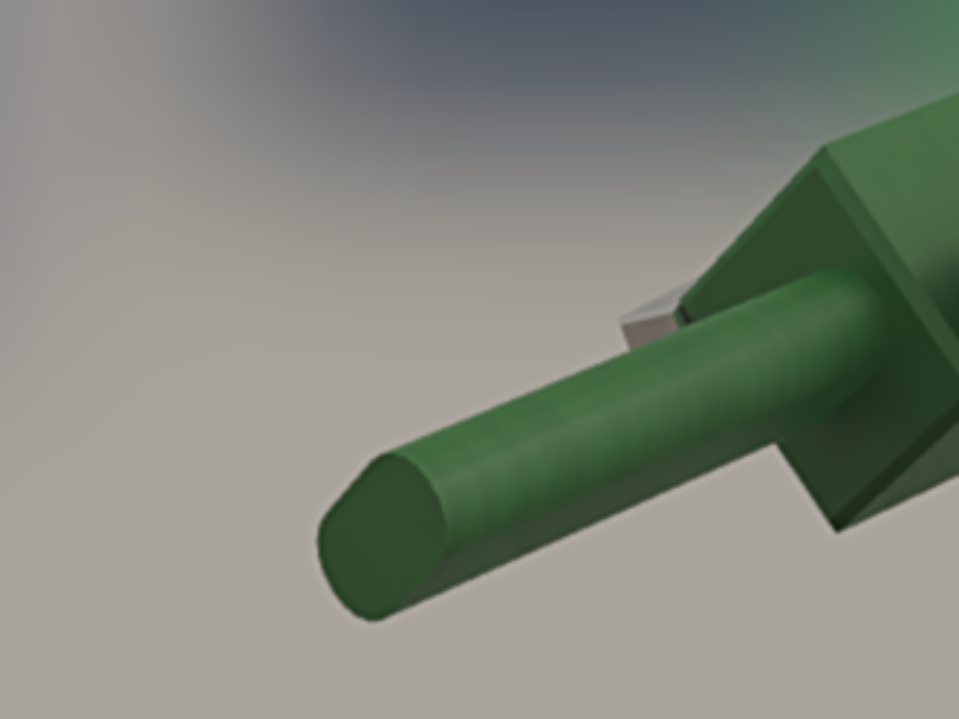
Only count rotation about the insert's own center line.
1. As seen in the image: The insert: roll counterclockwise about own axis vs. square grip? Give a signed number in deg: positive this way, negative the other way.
23

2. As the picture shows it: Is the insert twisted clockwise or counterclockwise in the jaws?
Counterclockwise

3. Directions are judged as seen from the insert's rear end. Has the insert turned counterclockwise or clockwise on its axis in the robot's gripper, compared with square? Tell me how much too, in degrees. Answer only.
Clockwise, 23°
